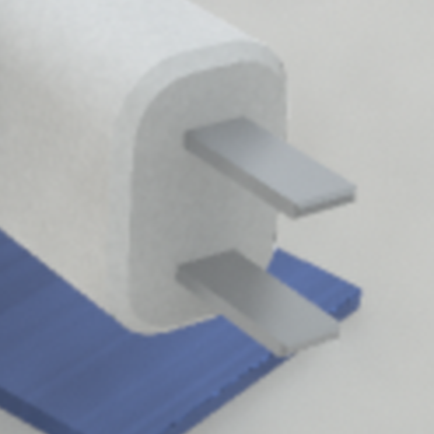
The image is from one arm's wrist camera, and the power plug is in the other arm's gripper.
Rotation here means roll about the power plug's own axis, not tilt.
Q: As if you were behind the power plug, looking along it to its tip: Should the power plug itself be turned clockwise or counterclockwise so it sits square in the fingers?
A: Counterclockwise
